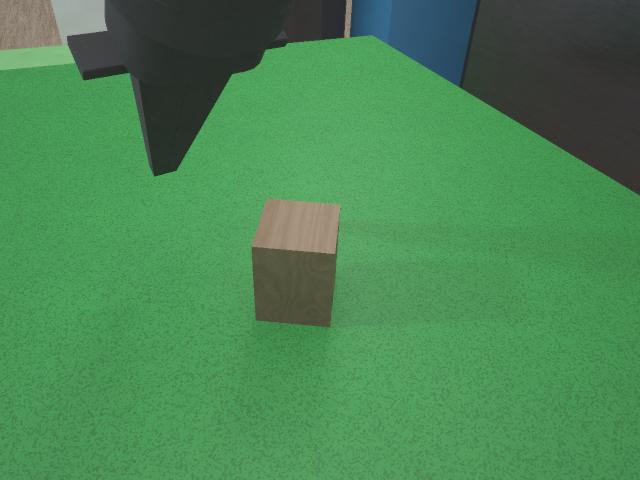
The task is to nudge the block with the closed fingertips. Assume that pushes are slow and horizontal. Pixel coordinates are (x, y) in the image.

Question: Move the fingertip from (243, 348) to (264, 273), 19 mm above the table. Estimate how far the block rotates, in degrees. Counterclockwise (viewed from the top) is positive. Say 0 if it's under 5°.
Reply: -32
